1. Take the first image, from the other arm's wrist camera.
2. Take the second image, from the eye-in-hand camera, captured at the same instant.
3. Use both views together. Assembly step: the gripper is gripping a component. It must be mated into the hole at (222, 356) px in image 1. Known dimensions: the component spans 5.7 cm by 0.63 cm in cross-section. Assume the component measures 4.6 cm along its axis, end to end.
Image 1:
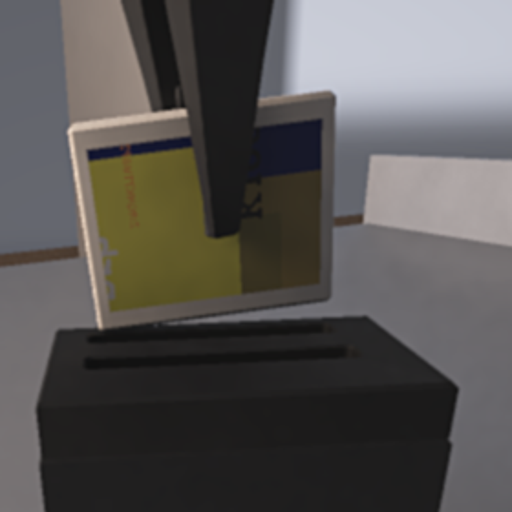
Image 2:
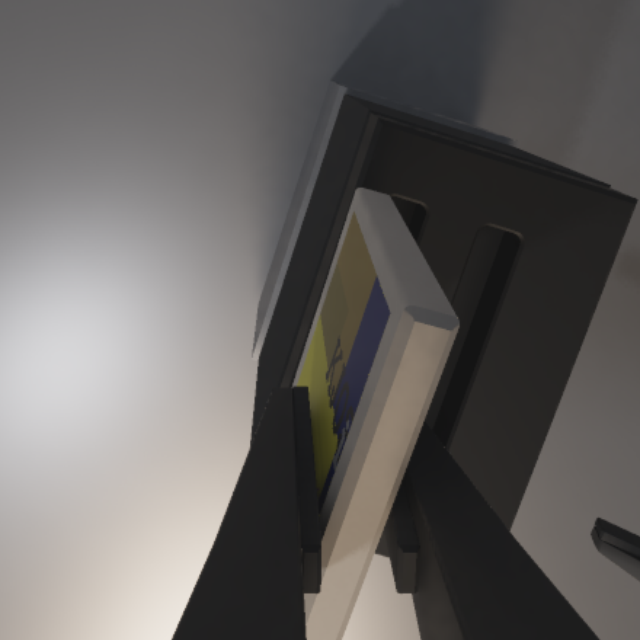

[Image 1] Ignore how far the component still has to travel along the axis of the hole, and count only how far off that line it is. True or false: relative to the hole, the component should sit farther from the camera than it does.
False
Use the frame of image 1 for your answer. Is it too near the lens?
No
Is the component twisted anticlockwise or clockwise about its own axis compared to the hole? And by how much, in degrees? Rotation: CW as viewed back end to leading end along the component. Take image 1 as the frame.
Anticlockwise, 1.3 deg
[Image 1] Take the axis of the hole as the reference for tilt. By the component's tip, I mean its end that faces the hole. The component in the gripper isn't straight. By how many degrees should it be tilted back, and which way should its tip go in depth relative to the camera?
3.4°, tip toward the camera
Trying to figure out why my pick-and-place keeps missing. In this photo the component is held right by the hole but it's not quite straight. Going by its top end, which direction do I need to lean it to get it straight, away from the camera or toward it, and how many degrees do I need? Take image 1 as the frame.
Away from the camera, 3.4°
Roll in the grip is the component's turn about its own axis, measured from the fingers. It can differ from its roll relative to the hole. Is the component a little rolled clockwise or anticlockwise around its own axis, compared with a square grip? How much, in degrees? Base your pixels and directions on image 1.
Clockwise, 16.0 deg
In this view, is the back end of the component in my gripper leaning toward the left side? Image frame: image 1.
Yes
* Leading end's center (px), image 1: (214, 314)
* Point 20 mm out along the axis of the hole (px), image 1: (223, 262)
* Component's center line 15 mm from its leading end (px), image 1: (210, 253)
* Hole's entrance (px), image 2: (449, 379)
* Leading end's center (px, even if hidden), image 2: (325, 336)
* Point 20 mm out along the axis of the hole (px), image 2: (479, 440)
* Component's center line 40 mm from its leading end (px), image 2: (348, 501)
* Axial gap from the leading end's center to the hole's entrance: 2.6 mm
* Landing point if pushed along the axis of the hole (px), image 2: (324, 330)
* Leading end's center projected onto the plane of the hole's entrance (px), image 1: (214, 324)
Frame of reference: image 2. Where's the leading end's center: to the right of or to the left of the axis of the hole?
Left
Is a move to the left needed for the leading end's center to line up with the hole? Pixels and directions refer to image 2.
No
